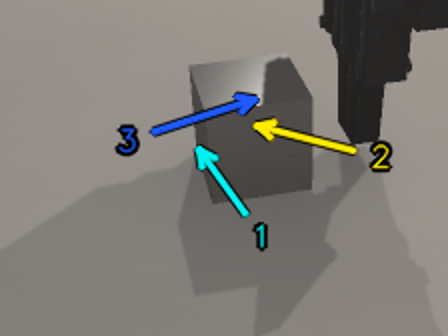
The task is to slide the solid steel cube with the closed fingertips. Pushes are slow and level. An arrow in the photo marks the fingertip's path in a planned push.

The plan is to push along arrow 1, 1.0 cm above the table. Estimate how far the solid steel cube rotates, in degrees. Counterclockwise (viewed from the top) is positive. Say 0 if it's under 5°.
-60
